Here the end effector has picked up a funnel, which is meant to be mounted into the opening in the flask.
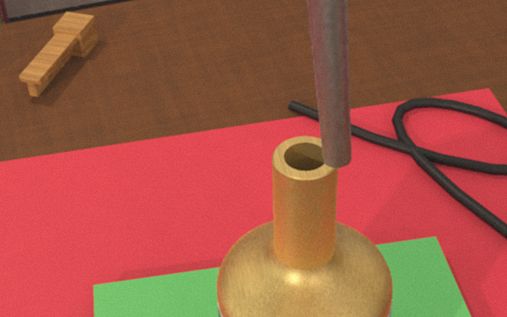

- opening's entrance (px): (305, 156)
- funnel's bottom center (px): (337, 159)
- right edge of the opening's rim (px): (327, 157)
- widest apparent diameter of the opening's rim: 43 px
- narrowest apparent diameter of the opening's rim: 28 px
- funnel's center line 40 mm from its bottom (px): (328, 25)
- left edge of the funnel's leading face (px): (323, 159)
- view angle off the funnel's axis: 52°
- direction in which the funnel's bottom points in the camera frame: [0.10, 0.80, 0.59]
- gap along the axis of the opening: 6 mm
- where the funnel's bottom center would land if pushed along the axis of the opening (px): (336, 174)
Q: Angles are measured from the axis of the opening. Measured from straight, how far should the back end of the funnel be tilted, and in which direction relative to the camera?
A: 3°, toward the camera
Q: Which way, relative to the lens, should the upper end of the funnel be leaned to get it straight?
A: Toward the lens
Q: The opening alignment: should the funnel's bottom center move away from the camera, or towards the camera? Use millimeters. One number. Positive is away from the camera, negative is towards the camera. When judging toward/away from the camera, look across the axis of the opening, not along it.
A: 7
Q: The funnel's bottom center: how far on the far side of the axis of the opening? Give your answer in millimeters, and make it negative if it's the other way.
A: -7
